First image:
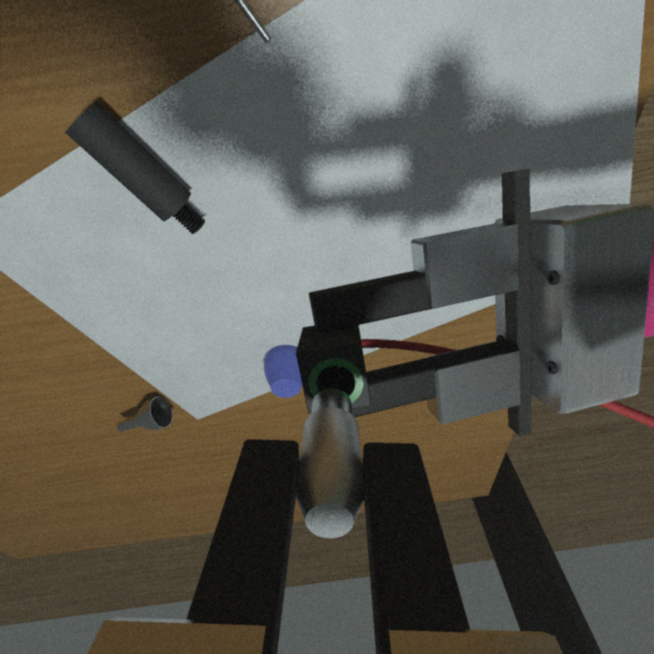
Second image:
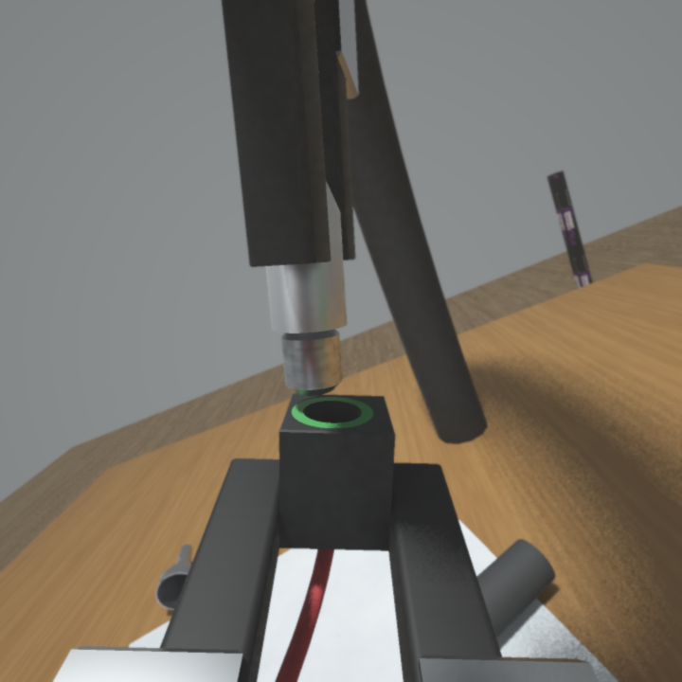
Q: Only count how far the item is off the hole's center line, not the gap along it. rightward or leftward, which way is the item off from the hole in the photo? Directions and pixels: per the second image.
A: leftward

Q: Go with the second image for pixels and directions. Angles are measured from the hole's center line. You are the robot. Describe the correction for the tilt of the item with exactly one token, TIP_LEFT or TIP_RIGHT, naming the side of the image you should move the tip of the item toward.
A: TIP_LEFT

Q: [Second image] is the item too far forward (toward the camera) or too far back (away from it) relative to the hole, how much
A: too far back, 2.0 mm
